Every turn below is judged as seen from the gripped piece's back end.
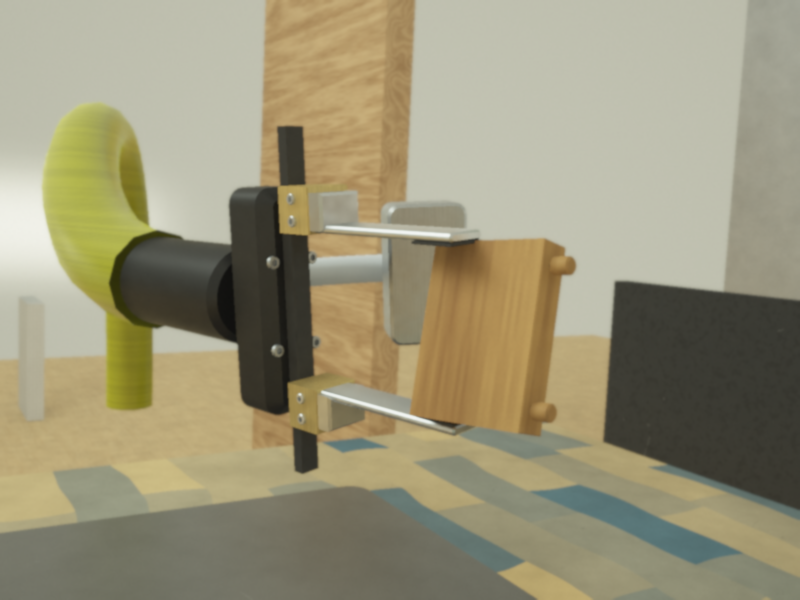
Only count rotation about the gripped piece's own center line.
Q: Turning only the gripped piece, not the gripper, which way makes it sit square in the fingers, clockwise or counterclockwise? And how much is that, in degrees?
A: 19.9° clockwise
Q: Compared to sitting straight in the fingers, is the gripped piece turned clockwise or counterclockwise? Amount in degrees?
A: 19.9° counterclockwise
